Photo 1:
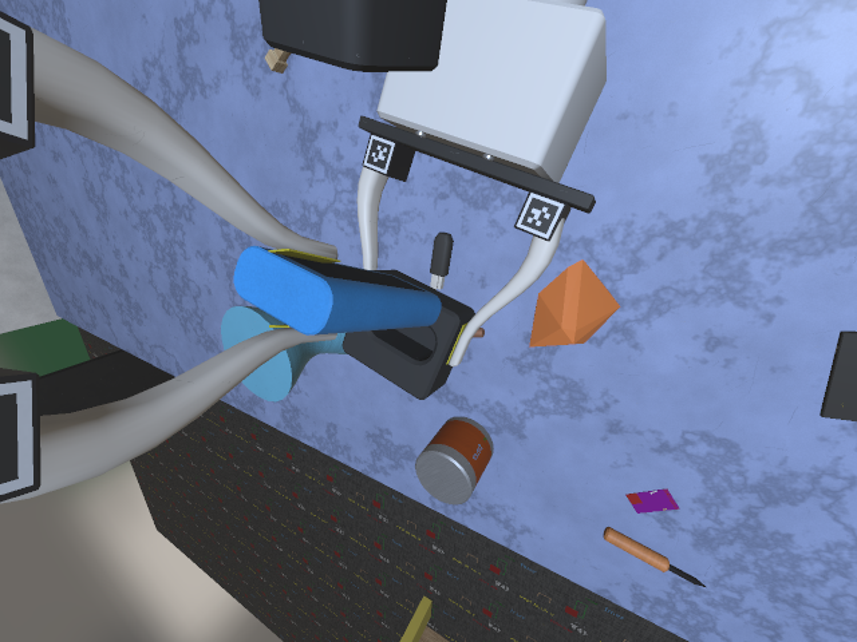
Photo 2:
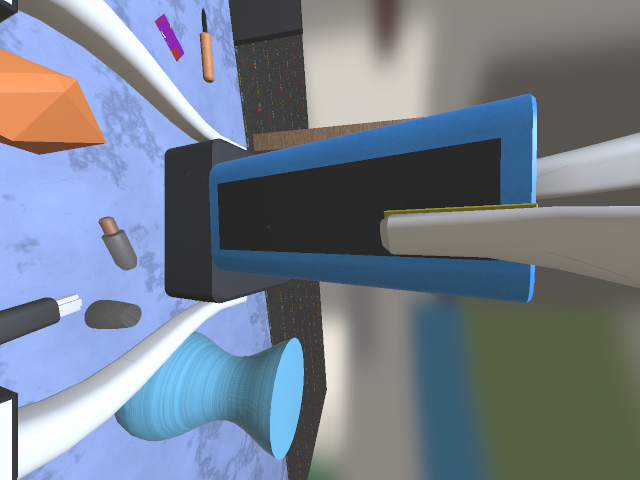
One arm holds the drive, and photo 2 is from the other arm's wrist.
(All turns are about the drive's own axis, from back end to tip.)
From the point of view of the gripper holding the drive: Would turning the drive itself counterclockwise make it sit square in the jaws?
Yes
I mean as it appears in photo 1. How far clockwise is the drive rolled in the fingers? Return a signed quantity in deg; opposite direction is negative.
23.6
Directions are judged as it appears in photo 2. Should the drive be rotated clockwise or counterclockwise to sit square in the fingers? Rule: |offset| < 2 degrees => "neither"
Counterclockwise
